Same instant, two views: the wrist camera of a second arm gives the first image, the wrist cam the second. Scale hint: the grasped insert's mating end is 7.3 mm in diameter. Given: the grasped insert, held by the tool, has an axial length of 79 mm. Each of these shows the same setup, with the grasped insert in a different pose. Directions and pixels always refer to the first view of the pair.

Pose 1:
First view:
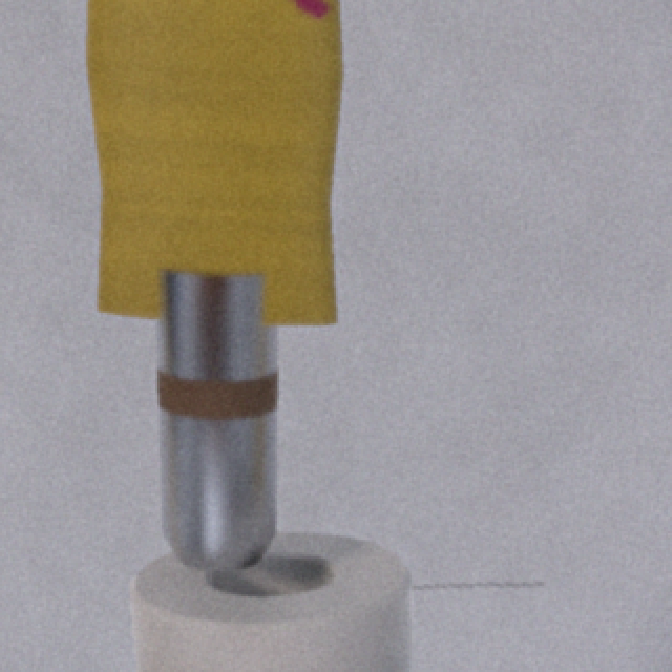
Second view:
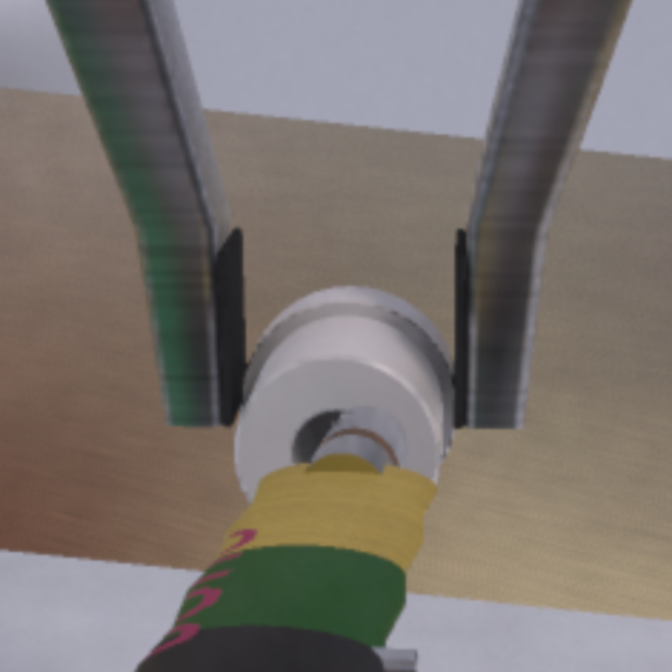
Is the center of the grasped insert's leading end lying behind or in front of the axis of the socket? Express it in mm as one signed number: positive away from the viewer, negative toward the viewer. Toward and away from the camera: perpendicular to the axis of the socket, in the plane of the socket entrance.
-1
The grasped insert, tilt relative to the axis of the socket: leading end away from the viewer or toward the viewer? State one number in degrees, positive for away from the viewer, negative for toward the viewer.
+3
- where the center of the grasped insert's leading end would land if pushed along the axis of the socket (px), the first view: (222, 583)

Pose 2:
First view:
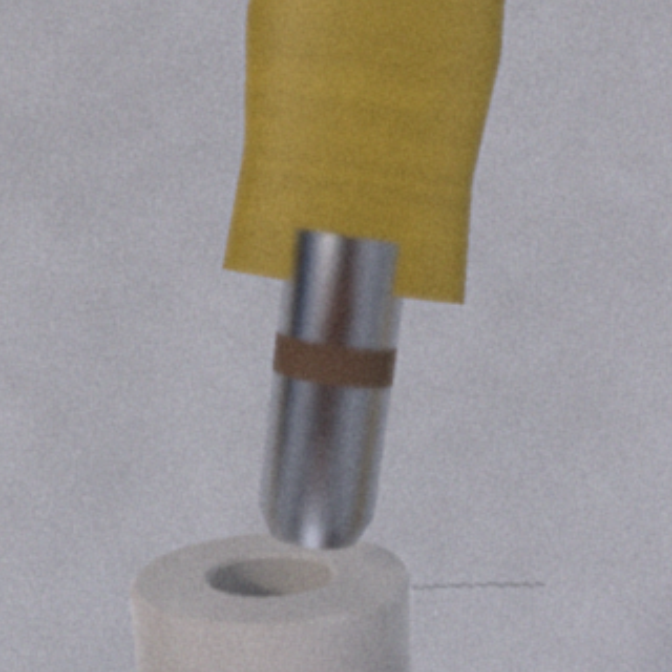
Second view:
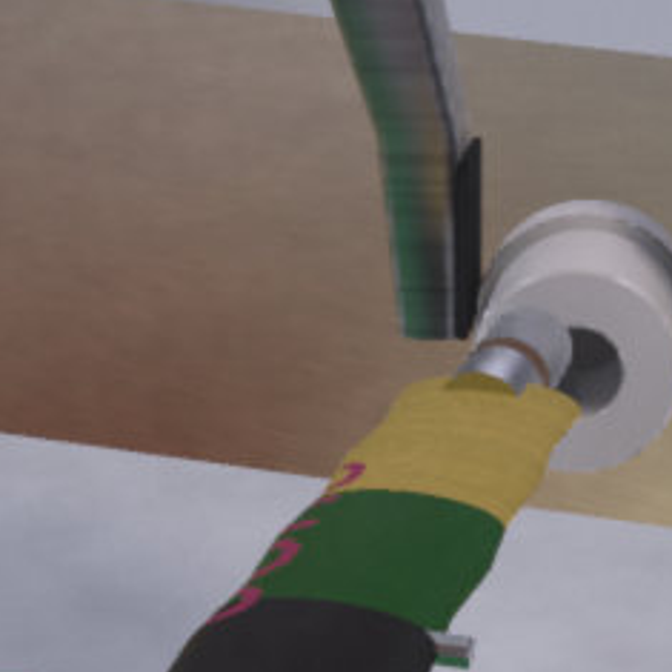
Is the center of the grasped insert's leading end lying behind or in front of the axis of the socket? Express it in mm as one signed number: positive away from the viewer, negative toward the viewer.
-4
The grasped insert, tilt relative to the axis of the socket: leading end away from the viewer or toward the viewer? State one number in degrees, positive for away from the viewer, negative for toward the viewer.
-2
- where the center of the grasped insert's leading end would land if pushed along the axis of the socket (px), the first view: (315, 593)

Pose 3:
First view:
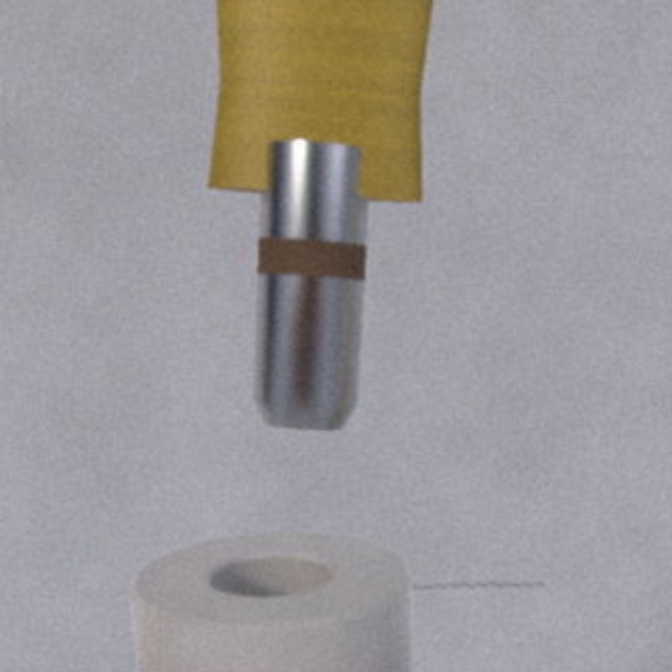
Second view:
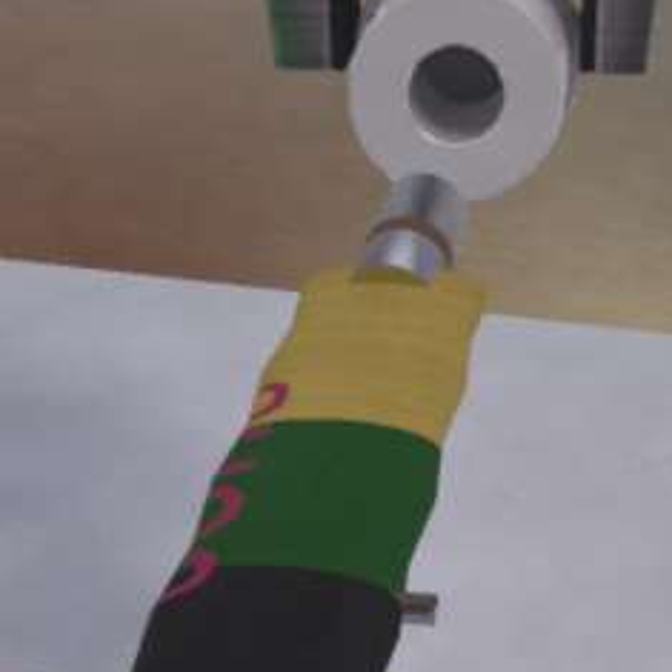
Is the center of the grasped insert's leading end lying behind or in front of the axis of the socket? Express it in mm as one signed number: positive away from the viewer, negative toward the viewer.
+7
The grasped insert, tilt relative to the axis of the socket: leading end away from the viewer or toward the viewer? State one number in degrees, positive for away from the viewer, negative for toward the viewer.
-8
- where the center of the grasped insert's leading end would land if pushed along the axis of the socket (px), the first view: (309, 539)

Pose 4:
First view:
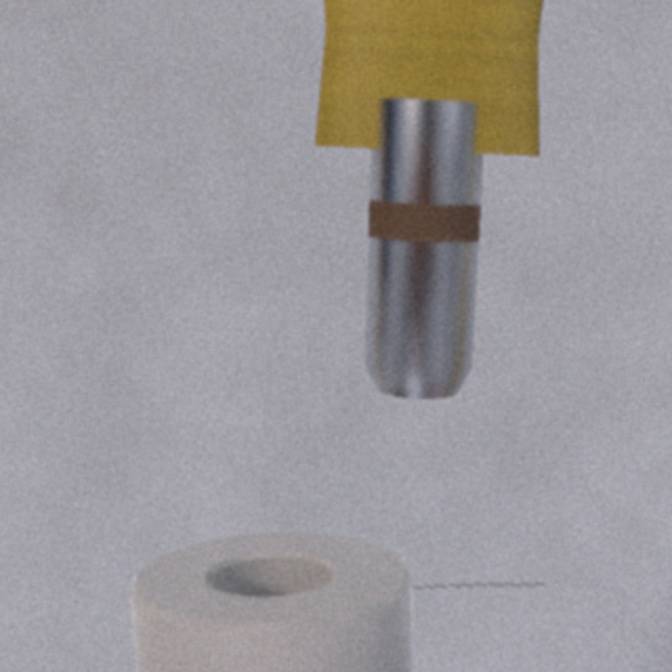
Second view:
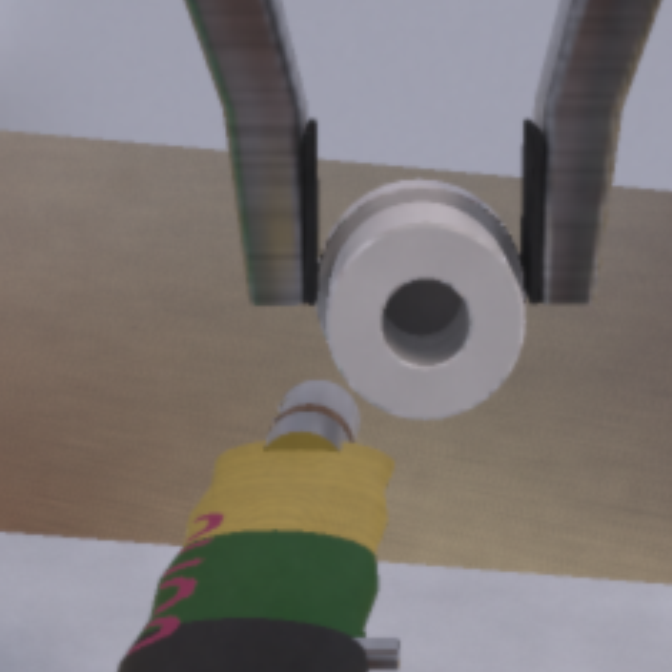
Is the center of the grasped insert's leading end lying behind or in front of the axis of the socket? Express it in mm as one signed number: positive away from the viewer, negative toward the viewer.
+5
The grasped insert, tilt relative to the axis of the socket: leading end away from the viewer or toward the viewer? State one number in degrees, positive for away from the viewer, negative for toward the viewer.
-1
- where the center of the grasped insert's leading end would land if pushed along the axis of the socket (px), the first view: (419, 544)

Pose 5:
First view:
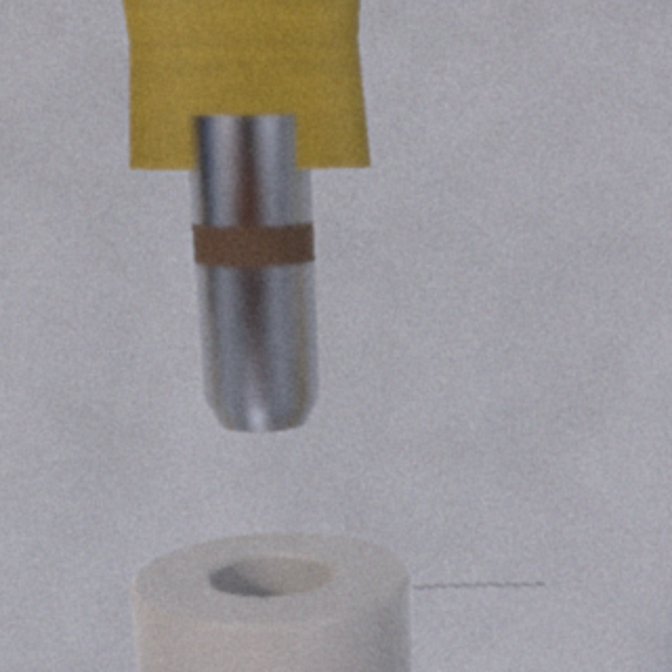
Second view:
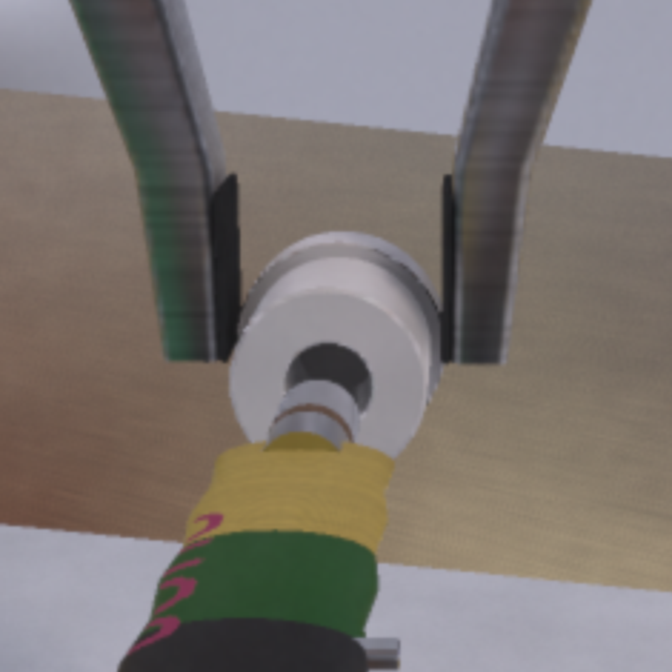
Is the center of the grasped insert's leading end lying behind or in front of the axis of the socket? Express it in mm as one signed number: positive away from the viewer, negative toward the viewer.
0
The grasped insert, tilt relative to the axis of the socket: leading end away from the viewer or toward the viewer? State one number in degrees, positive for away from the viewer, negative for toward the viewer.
0
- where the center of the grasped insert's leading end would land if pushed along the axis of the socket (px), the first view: (271, 573)

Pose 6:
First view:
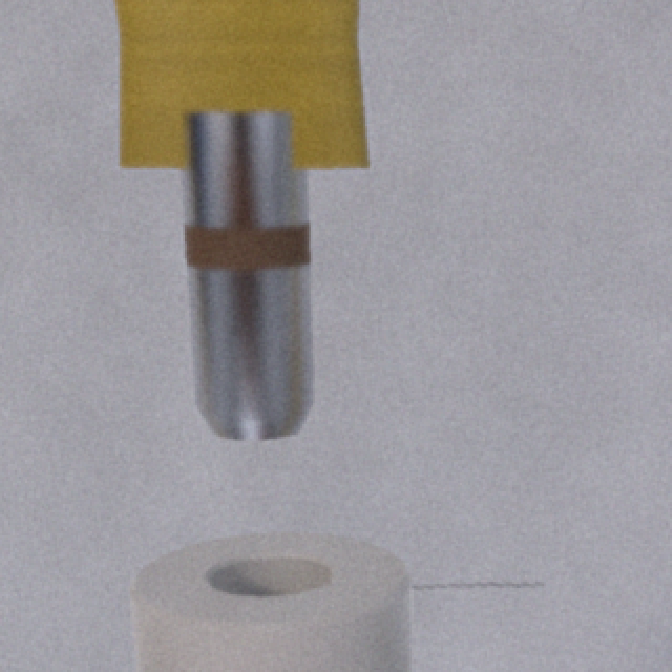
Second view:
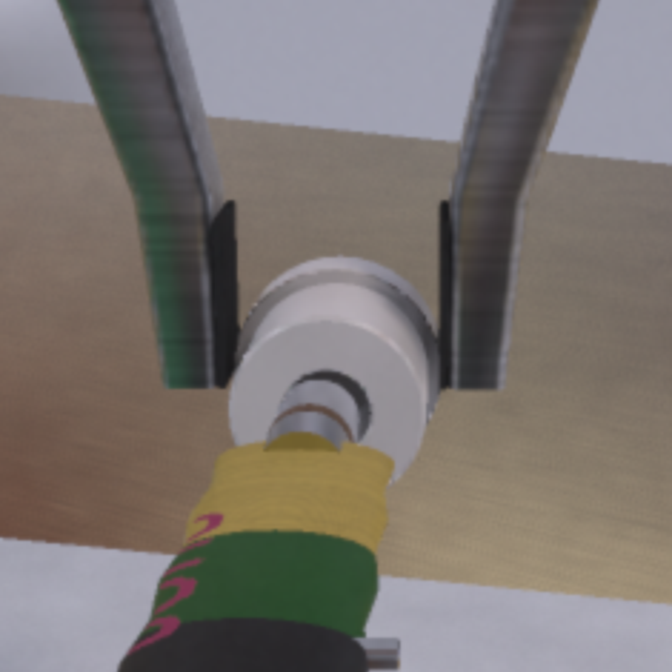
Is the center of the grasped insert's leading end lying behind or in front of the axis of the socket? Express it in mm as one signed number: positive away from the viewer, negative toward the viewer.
-3
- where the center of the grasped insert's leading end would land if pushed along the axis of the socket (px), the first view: (265, 587)
